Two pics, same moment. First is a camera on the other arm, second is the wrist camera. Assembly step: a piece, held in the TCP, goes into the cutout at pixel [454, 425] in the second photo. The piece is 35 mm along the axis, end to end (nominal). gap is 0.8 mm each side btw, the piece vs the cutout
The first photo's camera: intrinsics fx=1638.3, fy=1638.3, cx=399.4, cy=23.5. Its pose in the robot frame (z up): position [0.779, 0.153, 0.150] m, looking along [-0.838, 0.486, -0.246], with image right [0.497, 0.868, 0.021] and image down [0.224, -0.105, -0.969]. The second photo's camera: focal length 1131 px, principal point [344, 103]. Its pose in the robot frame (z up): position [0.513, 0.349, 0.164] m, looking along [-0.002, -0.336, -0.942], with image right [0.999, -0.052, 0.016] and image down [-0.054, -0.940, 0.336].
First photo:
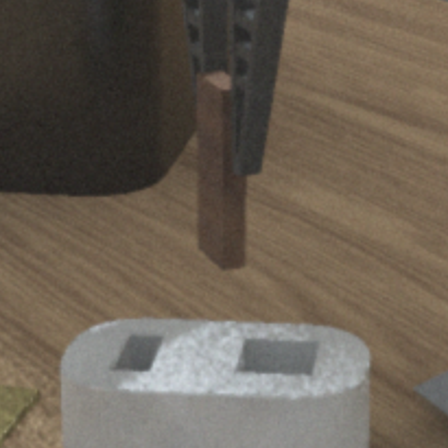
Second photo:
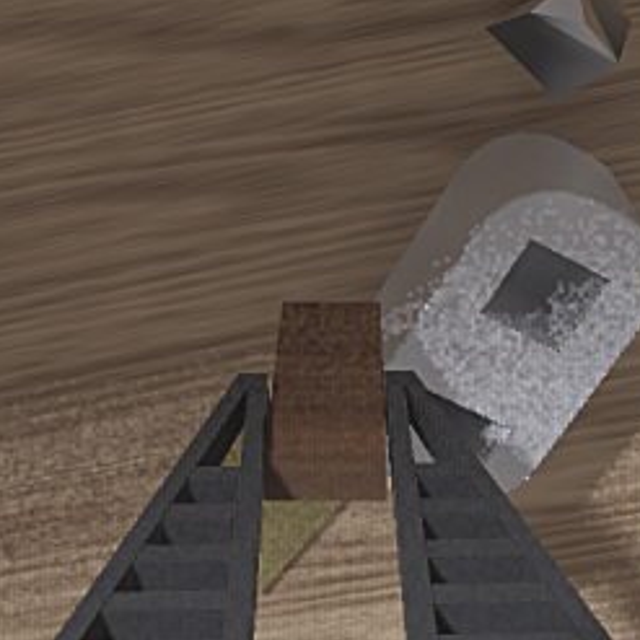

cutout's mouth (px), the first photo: [139, 350]
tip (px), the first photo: [221, 257]
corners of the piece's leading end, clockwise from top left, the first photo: [197, 248], [220, 244], [246, 267], [222, 271]
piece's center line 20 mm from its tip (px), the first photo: [221, 157]
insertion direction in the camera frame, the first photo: [-0.02, 0.97, 0.25]
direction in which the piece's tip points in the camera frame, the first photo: [-0.02, 0.98, 0.22]
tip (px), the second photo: [331, 317]
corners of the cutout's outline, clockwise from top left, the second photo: [423, 388], [507, 429], [485, 460], [401, 420]
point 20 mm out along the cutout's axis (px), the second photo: [471, 516]
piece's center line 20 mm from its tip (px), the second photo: [328, 401]
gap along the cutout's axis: 7 mm
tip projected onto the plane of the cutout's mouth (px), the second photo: [331, 291]
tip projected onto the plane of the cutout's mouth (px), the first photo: [221, 291]
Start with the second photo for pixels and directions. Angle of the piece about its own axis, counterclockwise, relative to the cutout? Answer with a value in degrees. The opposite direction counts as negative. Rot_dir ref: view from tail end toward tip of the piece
30
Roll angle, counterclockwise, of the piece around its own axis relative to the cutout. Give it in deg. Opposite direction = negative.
30
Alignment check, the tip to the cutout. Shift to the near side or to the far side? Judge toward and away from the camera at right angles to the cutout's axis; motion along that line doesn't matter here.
far side
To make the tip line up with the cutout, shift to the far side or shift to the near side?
far side
